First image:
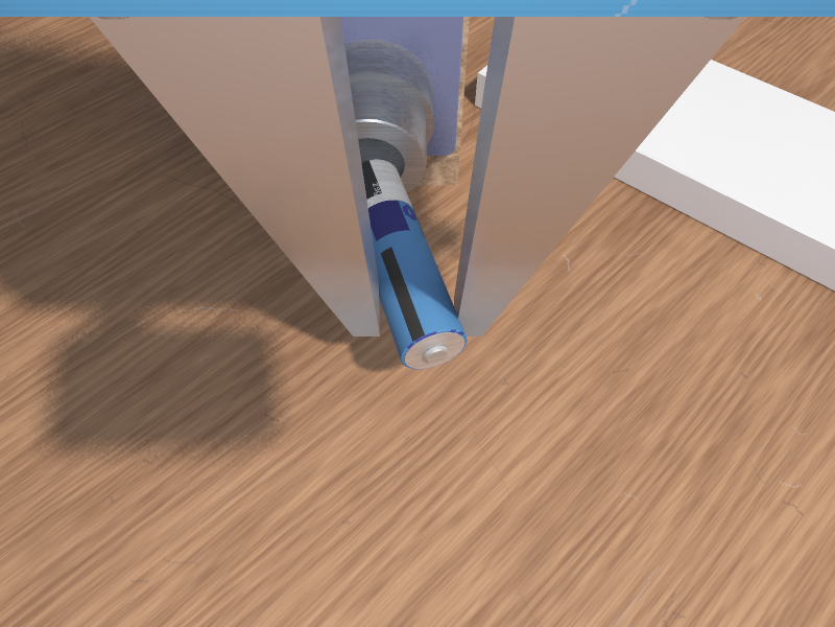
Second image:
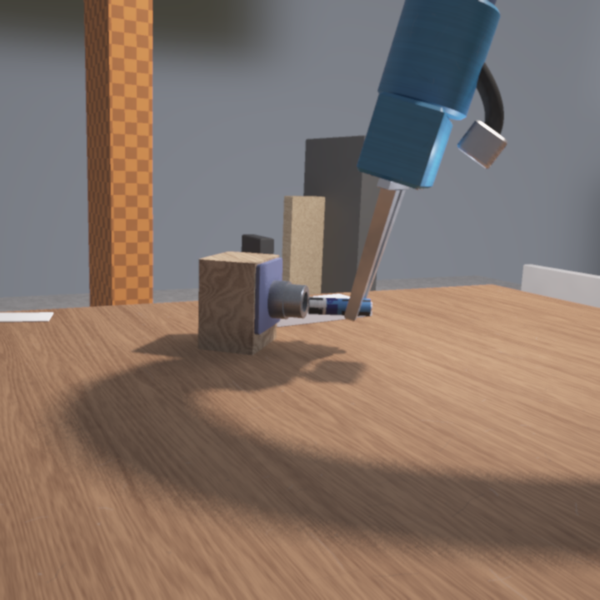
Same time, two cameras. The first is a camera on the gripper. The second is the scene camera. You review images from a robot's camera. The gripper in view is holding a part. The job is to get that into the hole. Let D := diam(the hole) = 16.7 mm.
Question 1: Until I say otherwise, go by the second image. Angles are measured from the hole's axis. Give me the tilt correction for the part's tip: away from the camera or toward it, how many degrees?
Away from the camera, 17°
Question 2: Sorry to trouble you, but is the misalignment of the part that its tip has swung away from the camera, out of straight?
No
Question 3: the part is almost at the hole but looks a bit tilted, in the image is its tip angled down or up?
its tip is angled down.
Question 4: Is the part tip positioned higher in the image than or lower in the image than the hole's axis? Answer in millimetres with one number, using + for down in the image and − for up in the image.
3
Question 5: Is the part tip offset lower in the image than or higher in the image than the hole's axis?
lower
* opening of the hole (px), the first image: x=370, y=164
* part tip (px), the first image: x=369, y=181
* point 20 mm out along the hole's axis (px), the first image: x=366, y=227
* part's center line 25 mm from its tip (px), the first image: x=399, y=258
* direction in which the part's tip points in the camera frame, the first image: [-0.30, -0.80, 0.52]
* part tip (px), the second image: x=308, y=305
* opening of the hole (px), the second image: x=305, y=302
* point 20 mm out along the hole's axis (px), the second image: x=329, y=304
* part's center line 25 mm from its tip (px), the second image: x=339, y=306
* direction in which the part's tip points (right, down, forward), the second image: [-1.00, -0.04, -0.04]
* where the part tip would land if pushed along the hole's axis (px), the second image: x=305, y=305
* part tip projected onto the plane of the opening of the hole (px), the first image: x=370, y=172
